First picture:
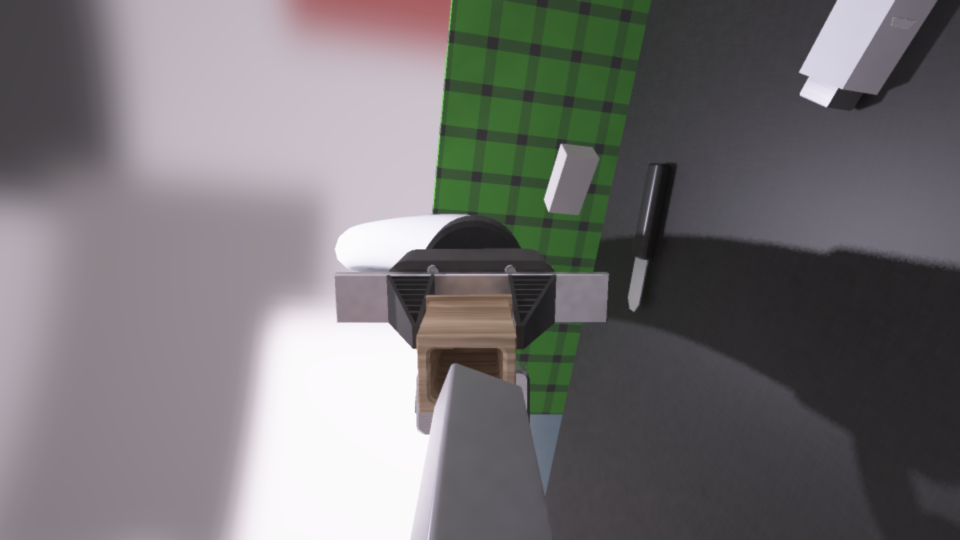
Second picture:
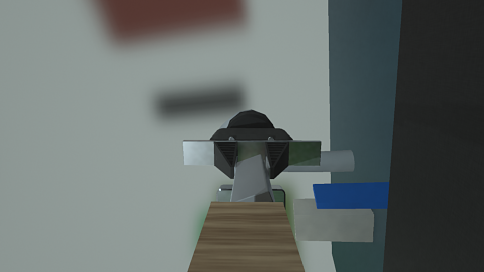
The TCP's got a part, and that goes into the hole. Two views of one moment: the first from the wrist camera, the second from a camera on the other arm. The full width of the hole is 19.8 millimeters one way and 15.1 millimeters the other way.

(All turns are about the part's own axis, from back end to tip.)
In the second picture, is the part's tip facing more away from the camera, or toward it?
Toward
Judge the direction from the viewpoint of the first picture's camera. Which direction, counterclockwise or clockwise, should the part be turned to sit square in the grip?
Counterclockwise
